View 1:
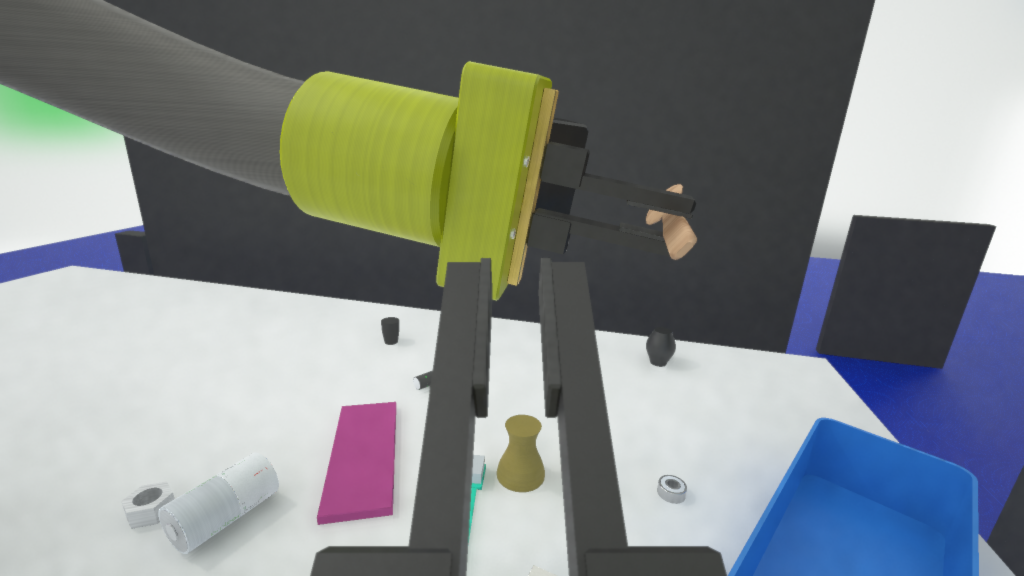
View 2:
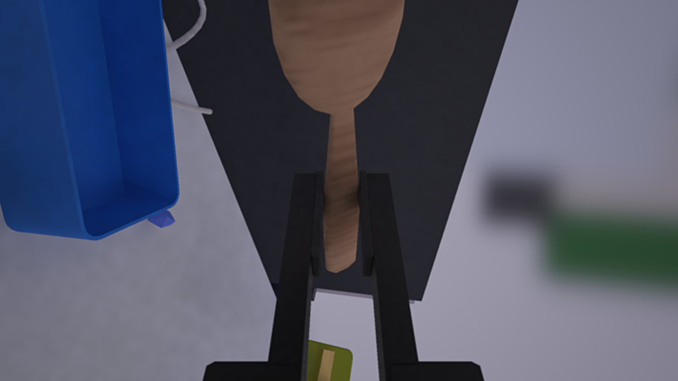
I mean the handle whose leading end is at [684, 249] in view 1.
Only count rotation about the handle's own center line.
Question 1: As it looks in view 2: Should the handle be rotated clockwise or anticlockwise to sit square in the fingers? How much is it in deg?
clockwise, 27°
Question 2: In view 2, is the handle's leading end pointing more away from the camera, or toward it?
away
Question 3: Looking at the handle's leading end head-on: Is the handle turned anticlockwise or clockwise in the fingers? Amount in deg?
clockwise, 27°
